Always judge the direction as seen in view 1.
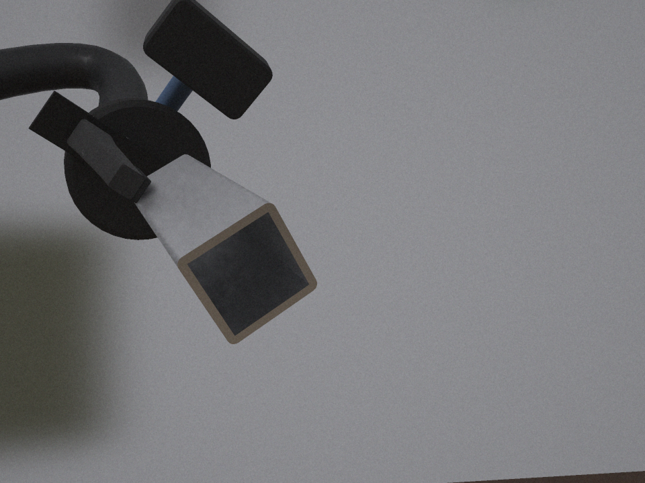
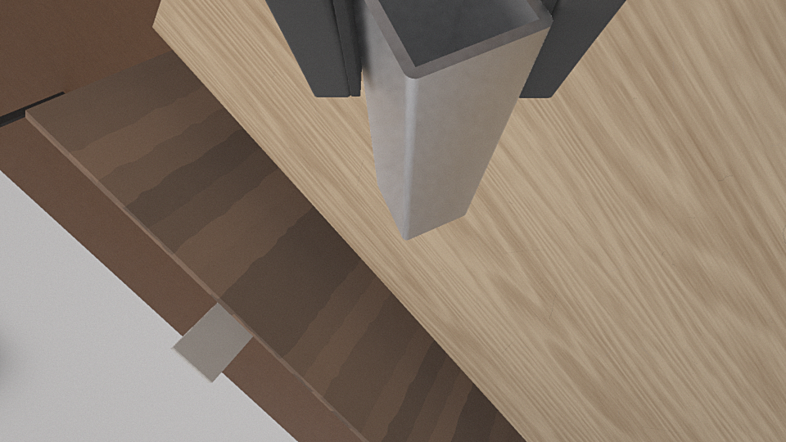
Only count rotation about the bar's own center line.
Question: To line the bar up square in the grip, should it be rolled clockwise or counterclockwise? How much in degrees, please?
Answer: Counterclockwise, 25°
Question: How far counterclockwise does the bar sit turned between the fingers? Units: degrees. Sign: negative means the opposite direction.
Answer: -25
